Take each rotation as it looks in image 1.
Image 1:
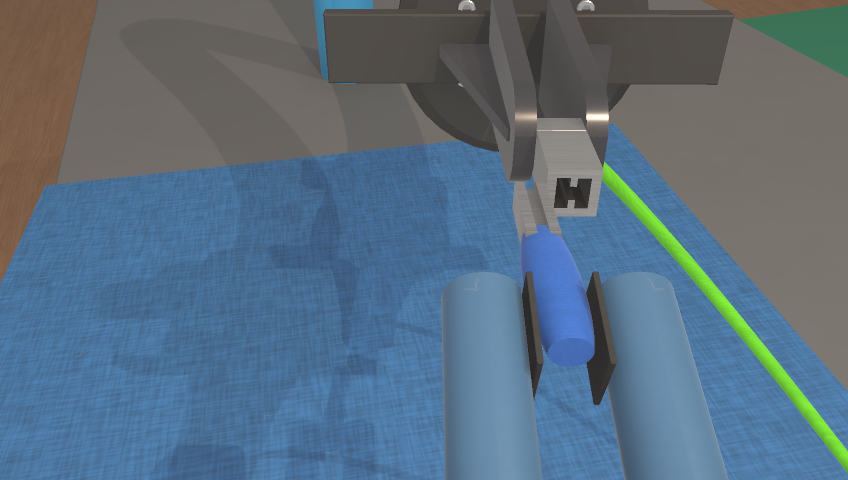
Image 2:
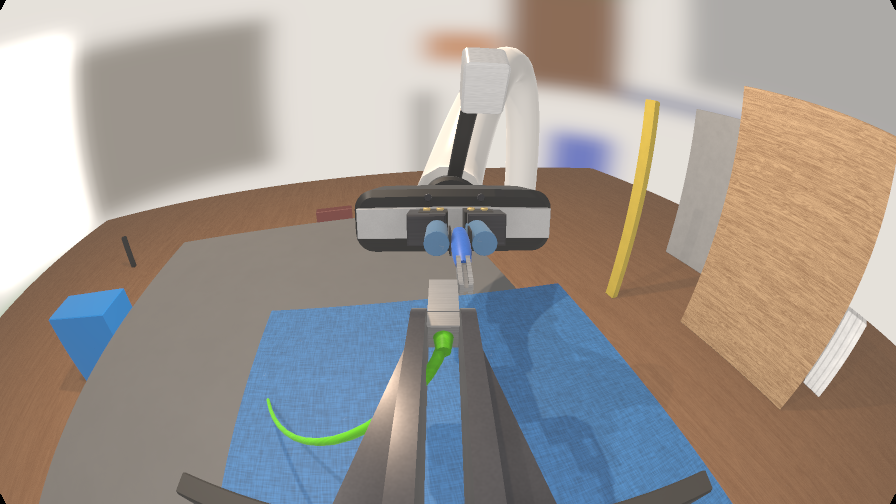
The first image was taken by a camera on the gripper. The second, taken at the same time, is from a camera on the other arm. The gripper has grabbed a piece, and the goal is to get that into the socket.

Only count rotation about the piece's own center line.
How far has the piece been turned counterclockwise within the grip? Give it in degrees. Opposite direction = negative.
0

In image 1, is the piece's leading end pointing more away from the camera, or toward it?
Away
